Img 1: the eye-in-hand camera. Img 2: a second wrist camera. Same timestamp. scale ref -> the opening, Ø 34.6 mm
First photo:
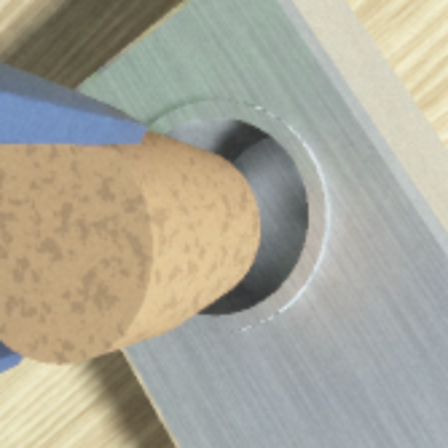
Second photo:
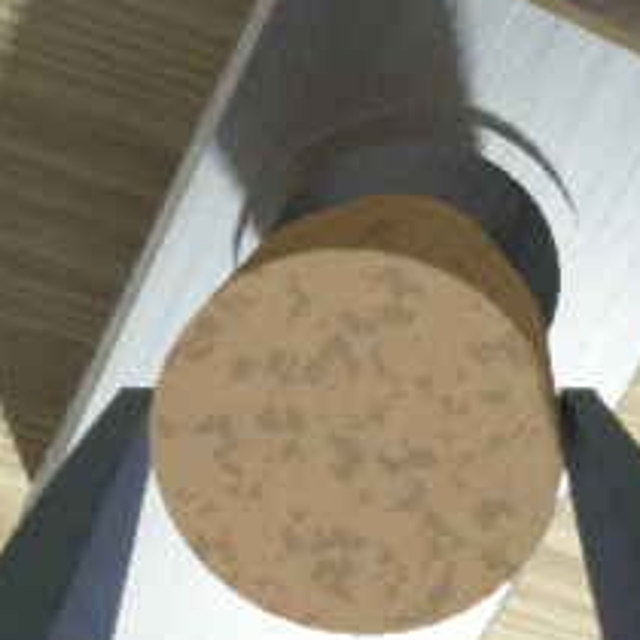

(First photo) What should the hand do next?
Swing the held plug's rear end 4° toward the top of the picture and 6° toward the viewer, pivoting on its leading end. Shift the held plug 1.5 mm toward the top of the picture and 0.8 mm toward the viewer. Then slide it straight in.
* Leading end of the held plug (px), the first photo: [191, 225]
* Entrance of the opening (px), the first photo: [211, 216]
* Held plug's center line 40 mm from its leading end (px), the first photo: [48, 243]
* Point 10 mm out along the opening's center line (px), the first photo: [187, 215]
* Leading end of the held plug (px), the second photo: [397, 305]
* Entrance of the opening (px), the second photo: [411, 284]
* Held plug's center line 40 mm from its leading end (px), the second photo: [353, 450]
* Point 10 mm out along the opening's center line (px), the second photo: [414, 317]
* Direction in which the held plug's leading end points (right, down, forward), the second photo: [0.13, -0.27, 0.95]
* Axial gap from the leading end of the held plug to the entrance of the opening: 6.5 mm
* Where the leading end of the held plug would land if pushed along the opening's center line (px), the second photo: [396, 285]
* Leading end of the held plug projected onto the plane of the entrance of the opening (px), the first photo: [206, 225]
